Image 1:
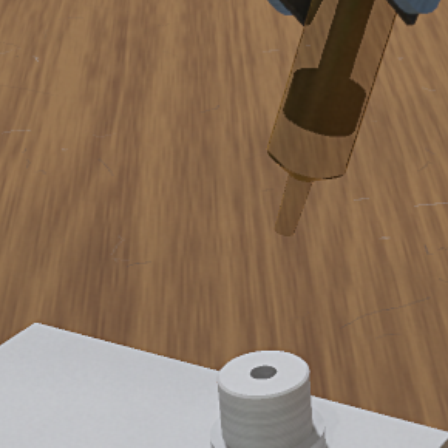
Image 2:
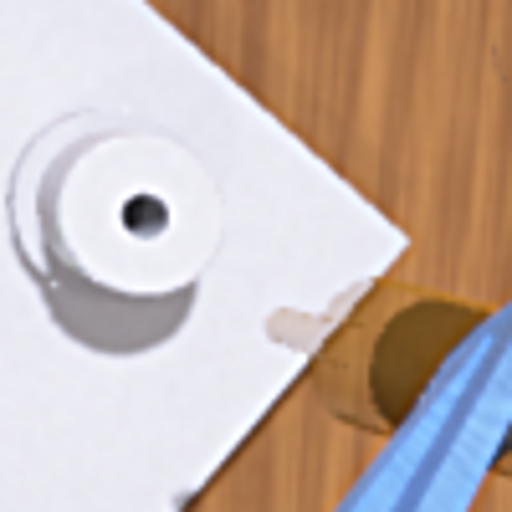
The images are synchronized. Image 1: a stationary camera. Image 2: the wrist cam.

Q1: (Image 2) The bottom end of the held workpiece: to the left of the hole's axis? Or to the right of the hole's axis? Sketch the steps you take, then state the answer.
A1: Tip at (279, 325), hole at (145, 216)
Gap along the axis ≈ 28.8 mm
Pushed straight in, it lands at (192, 289)
Its miss has a component of 40.2 px right
Scale that way ≈ 10.77 px/mm
Offset = 40.2 / 10.77 = 3.7 mm
Answer: right
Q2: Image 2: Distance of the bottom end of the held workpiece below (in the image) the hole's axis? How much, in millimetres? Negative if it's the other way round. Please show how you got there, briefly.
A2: Tip at (279, 325), hole at (145, 216)
Gap along the axis ≈ 28.8 mm
Pushed straight in, it lands at (192, 289)
Its miss has a component of 75.8 px toward the bottom of the picture
Scale that way ≈ 10.37 px/mm
Offset = 75.8 / 10.37 = 7.3 mm
Answer: 7.3
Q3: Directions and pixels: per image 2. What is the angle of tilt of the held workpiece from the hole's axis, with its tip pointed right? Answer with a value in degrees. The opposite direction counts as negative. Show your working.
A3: Tip at (279, 325)
10 mm back along its center line: (351, 346)
If it were straight, that would be at (315, 339)
The difference has a component of 37.6 px right
At about 12.01 px/mm, that's 37.6 / 12.01 = 3.1 mm
Its back end leans asin(3.1 / 10) = 18° that way, so its tip points left
Answer: -18
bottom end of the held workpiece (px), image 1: (284, 231)
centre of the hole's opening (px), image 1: (263, 372)
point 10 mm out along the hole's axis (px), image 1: (259, 319)
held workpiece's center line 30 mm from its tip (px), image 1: (337, 60)
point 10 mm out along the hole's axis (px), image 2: (171, 225)
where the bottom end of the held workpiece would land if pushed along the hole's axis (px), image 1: (294, 390)
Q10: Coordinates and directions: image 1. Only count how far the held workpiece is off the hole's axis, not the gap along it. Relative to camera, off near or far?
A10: Near
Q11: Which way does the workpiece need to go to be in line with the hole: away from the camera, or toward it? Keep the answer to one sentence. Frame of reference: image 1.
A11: It needs to go away from the camera.
